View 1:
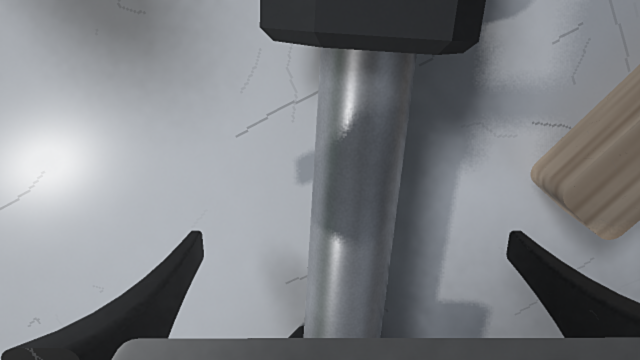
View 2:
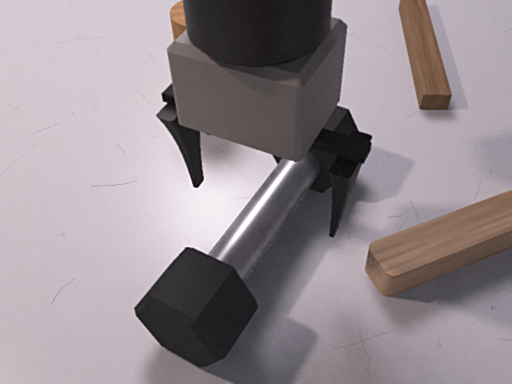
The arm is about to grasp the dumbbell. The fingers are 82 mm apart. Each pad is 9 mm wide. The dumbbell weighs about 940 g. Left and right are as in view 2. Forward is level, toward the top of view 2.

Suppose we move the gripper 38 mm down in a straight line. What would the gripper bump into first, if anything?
The table
